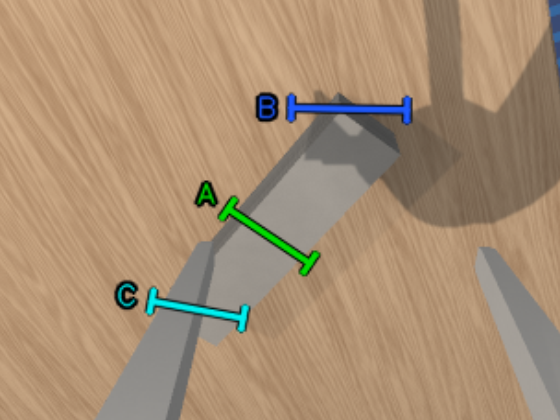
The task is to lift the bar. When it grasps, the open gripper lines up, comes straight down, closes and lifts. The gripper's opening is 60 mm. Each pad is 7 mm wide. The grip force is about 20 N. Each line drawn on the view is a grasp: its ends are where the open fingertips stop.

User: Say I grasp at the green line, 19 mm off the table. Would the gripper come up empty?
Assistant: No
